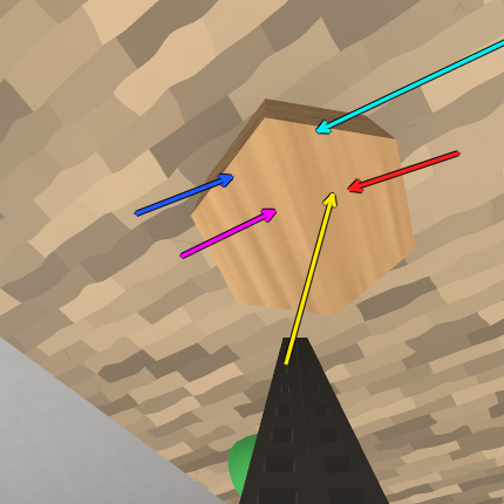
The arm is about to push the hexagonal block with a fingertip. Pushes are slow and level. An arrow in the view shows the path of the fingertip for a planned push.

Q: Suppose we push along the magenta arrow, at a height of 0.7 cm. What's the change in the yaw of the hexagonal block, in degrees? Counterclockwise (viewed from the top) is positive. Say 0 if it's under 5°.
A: 0
